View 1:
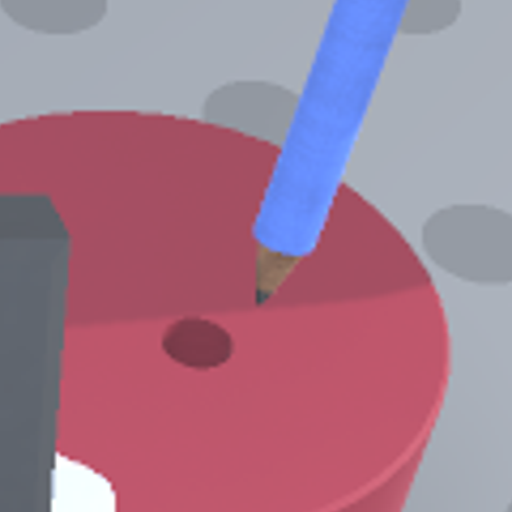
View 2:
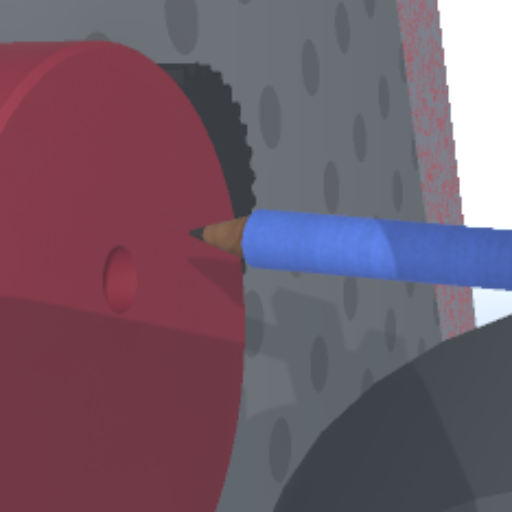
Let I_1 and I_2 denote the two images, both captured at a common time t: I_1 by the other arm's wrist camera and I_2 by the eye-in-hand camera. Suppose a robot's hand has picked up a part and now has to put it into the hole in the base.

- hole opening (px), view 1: (197, 343)
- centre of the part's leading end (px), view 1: (259, 304)
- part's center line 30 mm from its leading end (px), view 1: (343, 77)
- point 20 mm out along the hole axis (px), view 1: (229, 218)
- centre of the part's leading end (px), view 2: (191, 232)
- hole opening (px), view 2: (120, 279)
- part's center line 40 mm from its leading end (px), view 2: (488, 258)
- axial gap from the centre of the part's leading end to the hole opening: 1.07 cm
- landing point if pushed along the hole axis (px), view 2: (106, 235)
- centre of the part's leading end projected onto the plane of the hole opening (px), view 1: (241, 368)

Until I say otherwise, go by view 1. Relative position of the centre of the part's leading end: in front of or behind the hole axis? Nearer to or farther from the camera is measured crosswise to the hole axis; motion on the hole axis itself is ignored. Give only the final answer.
in front

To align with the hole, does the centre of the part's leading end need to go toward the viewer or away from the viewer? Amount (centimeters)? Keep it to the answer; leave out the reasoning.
away, 0.28 cm

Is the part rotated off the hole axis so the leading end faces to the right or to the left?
left

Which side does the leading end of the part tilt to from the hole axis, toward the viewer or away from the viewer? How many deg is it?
toward, 11°

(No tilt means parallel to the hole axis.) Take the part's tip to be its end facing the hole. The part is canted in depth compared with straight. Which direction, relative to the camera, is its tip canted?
Toward the camera

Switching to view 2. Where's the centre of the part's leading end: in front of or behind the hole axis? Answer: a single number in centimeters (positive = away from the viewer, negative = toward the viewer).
-0.34

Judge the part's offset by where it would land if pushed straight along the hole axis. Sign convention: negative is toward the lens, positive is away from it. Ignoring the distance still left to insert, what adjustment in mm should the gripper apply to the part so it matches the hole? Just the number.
3.4
